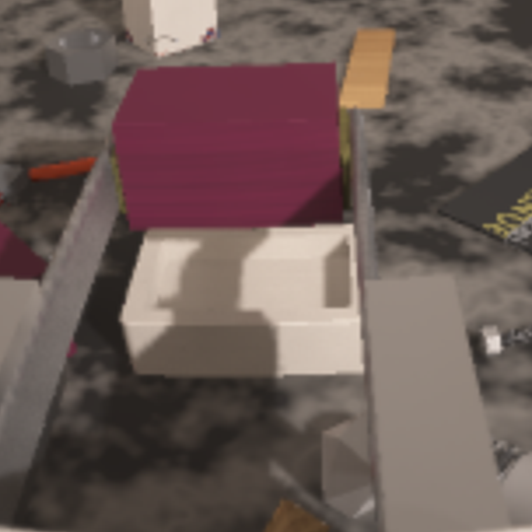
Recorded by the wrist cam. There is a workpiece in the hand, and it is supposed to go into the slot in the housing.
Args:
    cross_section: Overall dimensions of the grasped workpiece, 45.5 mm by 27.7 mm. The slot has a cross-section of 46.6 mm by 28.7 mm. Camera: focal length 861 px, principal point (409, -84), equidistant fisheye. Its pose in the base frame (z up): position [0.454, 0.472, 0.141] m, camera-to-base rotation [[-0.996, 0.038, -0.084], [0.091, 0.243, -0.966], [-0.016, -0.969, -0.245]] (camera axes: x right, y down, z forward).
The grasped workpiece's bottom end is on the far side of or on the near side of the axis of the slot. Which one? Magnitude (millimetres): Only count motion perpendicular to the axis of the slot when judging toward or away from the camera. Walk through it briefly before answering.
Leading end at (240, 194), slot at (250, 271)
Gap along the axis ≈ 20.9 mm
Pushed straight in, it lands at (250, 267)
Its miss has a component of 4.0 px to the far side
Scale that way ≈ 2.52 px/mm
Offset = 4.0 / 2.52 = 1.6 mm
Final answer: 1.6 mm to the far side

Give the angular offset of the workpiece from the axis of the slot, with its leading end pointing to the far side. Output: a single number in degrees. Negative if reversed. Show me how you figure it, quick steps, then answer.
Leading end at (240, 194)
20 mm back along its center line: (231, 115)
If it were straight, that would be at (231, 115)
The difference has a component of 0.0 px to the near side
At about 2.1 px/mm, that's 0.0 / 2.1 = 0.0 mm
Its upper end leans asin(0.0 / 20) = 0° that way
Final answer: 0

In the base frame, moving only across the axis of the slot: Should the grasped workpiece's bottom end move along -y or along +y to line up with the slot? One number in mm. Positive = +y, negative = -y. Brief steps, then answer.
Move right ≈ 0.0 mm, along [-0.99, -0.15, 0.00]
Move to the far side ≈ -1.6 mm, along [0.15, -0.99, 0.00]
y: 0.0 × -0.15 + -1.6 × -0.99 = 1.6 mm
Final answer: 1.6

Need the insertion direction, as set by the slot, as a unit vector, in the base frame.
[0.00, 0.00, -1.00]

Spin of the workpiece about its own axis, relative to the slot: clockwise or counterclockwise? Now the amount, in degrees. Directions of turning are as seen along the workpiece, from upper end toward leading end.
0 degrees

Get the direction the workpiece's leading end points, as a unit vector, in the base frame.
[0.00, 0.00, -1.00]

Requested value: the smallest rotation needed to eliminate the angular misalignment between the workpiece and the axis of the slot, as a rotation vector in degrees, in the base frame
[0, 0, 0]

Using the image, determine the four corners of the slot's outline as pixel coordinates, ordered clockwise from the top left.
(162, 237), (348, 233), (352, 306), (143, 309)

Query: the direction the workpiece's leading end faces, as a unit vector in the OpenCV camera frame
[0.02, 0.97, 0.25]
